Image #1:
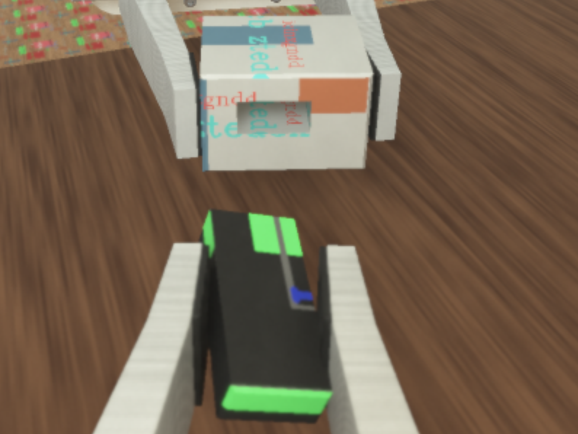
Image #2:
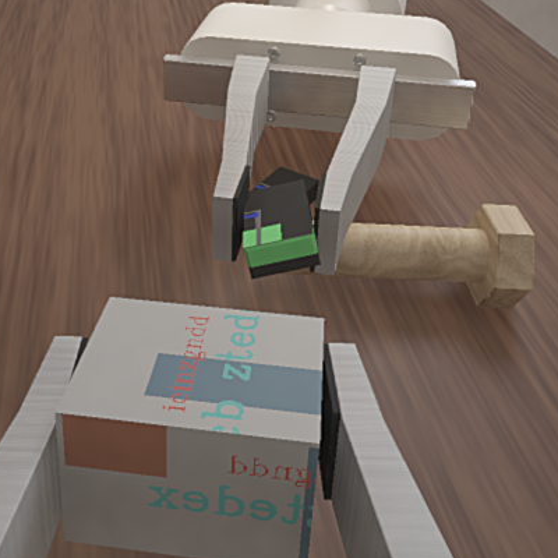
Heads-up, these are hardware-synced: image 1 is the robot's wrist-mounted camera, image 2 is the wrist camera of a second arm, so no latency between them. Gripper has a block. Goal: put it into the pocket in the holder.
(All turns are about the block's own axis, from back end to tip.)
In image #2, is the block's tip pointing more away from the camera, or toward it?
Toward

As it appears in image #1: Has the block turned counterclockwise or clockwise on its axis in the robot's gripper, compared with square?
Clockwise
